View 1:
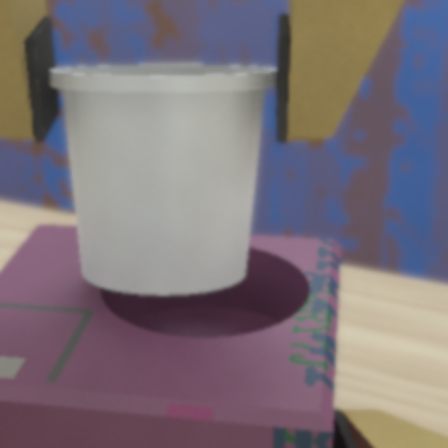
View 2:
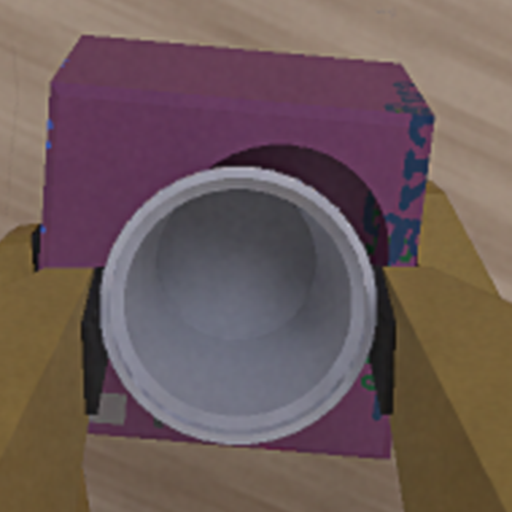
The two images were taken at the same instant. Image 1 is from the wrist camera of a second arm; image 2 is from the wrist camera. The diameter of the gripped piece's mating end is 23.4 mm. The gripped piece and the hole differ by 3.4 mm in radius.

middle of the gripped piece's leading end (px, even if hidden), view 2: (236, 259)
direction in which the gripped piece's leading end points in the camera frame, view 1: [0.00, 0.97, 0.25]
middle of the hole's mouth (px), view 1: (204, 285)
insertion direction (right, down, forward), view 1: [0.03, 0.91, 0.42]

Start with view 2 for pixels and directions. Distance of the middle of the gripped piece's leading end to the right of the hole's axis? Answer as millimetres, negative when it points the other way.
-5.8

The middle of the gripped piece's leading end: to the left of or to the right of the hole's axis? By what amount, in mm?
left, 5.8 mm
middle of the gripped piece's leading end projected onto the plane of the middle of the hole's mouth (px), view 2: (236, 252)
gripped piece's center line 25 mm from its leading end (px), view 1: (163, 94)
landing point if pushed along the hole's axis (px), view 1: (164, 285)
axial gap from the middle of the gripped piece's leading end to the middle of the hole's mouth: 2.3 mm
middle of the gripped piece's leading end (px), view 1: (163, 271)
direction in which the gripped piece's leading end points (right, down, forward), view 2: [0.00, -0.03, 1.00]

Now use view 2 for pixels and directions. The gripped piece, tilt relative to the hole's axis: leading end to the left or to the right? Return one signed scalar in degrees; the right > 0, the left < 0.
-1
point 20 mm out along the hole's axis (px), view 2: (284, 310)
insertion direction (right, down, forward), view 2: [0.01, -0.21, 0.98]
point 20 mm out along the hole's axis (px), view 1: (203, 153)
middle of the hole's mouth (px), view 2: (279, 250)

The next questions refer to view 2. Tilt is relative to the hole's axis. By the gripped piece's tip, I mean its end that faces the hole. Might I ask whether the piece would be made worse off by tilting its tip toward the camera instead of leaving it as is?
No

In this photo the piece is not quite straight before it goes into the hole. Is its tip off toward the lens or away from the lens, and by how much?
Away from the lens, 11°
